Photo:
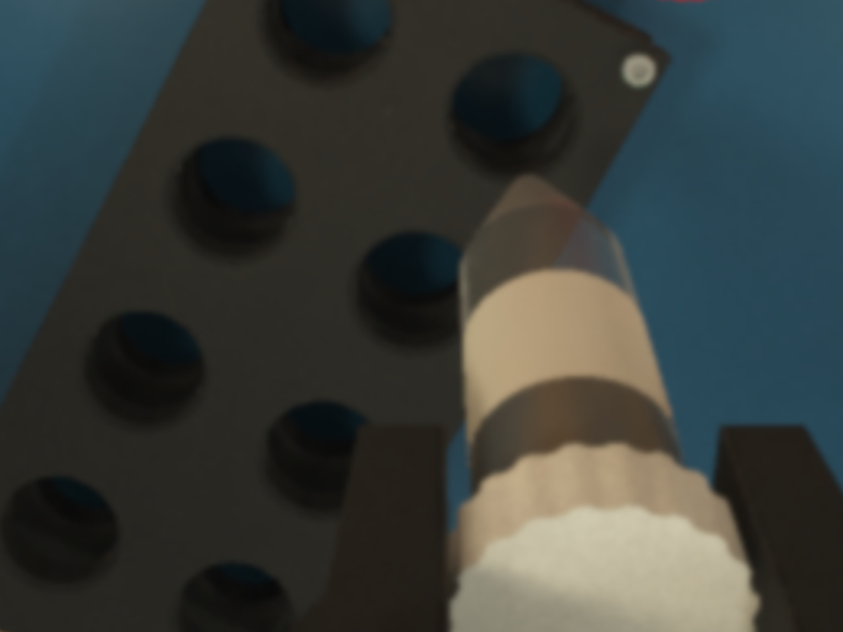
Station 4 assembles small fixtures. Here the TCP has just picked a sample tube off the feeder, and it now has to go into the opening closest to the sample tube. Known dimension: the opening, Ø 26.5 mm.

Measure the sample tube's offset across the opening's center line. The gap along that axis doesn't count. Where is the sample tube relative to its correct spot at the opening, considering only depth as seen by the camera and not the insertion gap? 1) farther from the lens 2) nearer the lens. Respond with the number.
1
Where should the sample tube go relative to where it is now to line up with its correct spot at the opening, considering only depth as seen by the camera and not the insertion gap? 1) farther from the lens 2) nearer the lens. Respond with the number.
2
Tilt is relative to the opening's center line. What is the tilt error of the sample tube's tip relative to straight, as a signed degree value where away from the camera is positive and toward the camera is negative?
-13°
